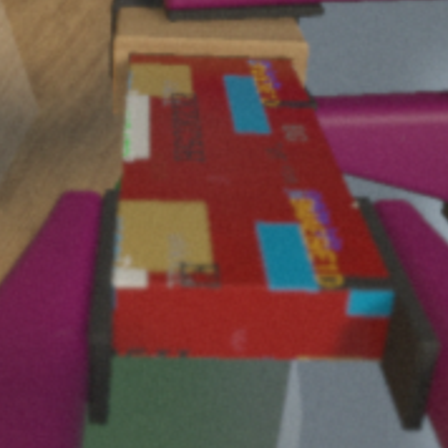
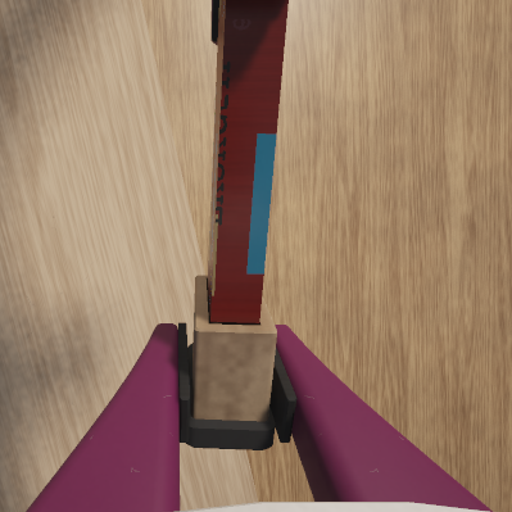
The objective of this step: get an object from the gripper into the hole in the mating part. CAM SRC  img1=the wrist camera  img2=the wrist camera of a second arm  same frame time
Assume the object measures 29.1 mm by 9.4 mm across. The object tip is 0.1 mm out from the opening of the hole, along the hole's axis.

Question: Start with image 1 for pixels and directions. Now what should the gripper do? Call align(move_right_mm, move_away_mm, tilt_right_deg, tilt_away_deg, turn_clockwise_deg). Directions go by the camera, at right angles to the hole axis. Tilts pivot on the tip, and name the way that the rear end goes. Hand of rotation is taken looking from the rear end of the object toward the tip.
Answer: align(0.0, 0.0, 0, 0, 0)

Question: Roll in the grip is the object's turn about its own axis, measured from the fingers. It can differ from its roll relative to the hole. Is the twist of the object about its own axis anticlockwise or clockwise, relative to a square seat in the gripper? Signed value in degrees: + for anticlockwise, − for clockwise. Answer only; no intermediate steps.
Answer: 0.0
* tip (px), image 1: (209, 80)
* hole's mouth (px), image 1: (209, 80)
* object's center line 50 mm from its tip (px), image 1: (232, 214)
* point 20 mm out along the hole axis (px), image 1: (216, 123)
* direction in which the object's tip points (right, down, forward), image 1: [-0.01, -0.41, 0.91]
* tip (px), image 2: (229, 297)
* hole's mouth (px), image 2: (229, 298)
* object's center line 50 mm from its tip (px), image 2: (246, 40)
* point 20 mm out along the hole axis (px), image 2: (235, 207)
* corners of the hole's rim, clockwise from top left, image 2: (206, 277), (245, 279), (261, 325), (208, 323)
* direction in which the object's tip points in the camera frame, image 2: [-0.02, 0.94, 0.35]
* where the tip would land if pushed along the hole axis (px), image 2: (229, 298)
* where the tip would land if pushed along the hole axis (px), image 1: (209, 80)
